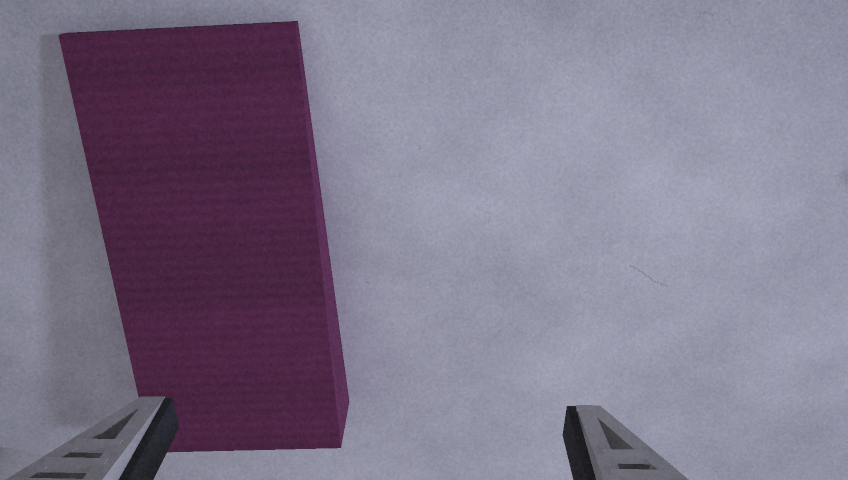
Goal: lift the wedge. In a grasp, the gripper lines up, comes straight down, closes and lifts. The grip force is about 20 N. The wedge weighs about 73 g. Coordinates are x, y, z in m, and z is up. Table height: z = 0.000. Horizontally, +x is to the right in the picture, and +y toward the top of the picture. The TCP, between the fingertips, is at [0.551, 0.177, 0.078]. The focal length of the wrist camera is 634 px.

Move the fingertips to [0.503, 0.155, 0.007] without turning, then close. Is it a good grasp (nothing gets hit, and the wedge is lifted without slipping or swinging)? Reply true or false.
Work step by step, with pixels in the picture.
Open fingertips: [116, 296] and [345, 300]
Their height above the table: 0.007 m
Way in: clear.
The fingers overlap it by 0.008 m from their tips.
Width at the pads: 0.057 m
Once gripped, the pads press on it head-on.
Weight: about 73 g
Center of mass: [230, 300], 0.000 m horizontally from the middle of where it's gripped
The pads can hold that.
Answer: true

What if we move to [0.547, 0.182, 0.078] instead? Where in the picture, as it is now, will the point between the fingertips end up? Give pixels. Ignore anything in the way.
[347, 394]

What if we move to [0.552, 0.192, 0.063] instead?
[383, 295]

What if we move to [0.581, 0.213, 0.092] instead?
[594, 276]
